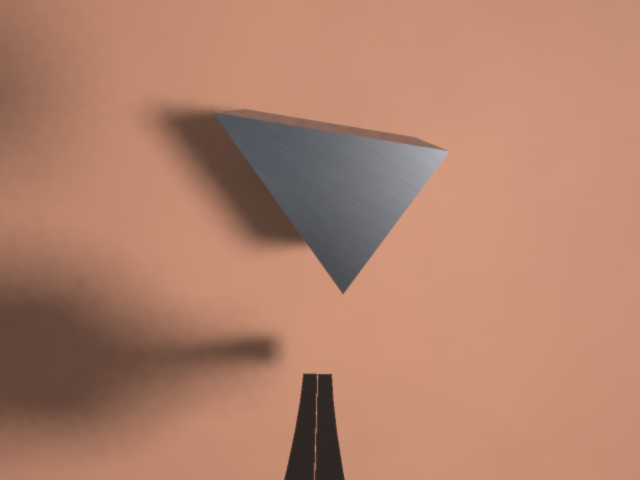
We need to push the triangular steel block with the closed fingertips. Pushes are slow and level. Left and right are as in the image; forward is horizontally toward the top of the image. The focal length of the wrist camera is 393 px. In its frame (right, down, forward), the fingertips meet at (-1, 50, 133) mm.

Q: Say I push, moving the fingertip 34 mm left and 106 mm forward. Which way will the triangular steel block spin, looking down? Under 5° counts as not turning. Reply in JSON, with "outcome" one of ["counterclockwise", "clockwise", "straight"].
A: {"outcome": "straight"}
